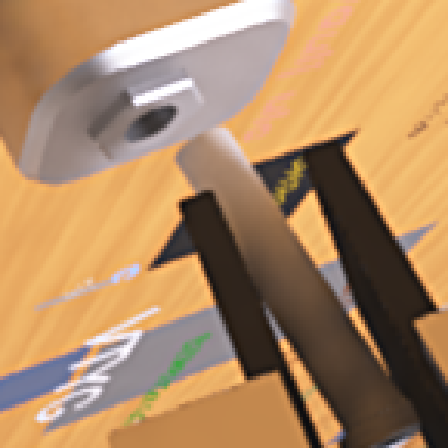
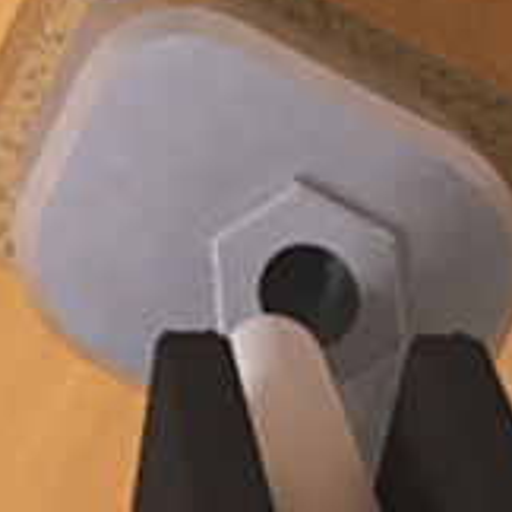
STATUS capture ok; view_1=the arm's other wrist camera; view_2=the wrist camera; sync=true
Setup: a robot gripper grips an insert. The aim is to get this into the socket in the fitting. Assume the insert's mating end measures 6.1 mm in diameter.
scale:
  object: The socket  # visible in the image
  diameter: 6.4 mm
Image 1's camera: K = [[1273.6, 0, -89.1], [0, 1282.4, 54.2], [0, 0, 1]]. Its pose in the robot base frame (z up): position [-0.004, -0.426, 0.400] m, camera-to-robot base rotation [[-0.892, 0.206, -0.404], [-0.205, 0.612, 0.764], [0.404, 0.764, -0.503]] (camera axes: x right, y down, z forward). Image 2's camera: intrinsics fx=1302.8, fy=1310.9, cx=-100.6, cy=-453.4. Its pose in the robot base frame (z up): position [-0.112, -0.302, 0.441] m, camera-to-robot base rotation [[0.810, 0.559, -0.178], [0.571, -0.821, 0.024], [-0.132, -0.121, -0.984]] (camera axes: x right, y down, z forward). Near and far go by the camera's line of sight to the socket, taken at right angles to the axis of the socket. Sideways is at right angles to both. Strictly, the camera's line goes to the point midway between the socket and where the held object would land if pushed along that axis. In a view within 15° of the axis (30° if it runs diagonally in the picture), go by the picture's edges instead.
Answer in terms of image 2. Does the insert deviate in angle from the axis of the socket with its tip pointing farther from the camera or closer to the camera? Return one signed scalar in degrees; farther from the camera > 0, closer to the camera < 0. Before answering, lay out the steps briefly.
If it were straight, the insert would be seen about 25° from end-on
It's seen about 26° from end-on
Its back end leans 26 - 25 = 1° farther from the camera, so its tip points closer to the camera
Final answer: -1

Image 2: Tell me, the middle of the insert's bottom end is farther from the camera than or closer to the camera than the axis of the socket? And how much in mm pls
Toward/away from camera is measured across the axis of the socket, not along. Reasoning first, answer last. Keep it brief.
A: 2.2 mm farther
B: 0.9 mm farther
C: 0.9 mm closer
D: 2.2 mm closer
Image 2: tip at x=273, y=369, socket at x=308, y=295
Image 1: tip at x=201, y=145, socket at x=150, y=123
Let g be the gap along the axis, d the offset away from image 2's camera, and s the offset to the right in image 2
s ≈ -3.6 mm
In image 2 it looks 2.9 mm out along the axis: 0.4 g + 0.92 d + 0.04 s = 2.9
In image 1 it looks 4.5 mm out along the axis: 0.93 g - 0.36 d + 0.11 s = 4.5
Solving: g = 5.6 mm, d = 0.9 mm
Final answer: B

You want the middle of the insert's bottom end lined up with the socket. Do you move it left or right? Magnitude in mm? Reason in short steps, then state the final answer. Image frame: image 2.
Tip at x=273, y=369, socket at x=308, y=295
Gap along the axis ≈ 5.6 mm
Pushed straight in, it lands at x=260, y=325
Its miss has a component of 55.1 px left
Scale that way ≈ 15.52 px/mm
Offset = 55.1 / 15.52 = 3.6 mm
Final answer: Right, 3.6 mm

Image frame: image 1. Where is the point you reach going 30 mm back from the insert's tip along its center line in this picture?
x=373, y=415

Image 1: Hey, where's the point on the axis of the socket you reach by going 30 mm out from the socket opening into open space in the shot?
x=310, y=379

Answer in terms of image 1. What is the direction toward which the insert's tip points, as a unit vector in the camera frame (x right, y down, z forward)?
[-0.39, -0.76, 0.52]

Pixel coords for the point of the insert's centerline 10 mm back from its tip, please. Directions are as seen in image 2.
x=302, y=467

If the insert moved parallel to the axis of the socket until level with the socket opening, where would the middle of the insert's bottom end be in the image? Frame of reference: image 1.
x=173, y=102

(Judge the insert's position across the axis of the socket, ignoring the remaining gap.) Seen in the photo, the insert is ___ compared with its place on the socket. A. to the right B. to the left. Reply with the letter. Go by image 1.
A

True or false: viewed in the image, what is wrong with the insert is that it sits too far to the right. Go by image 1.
True
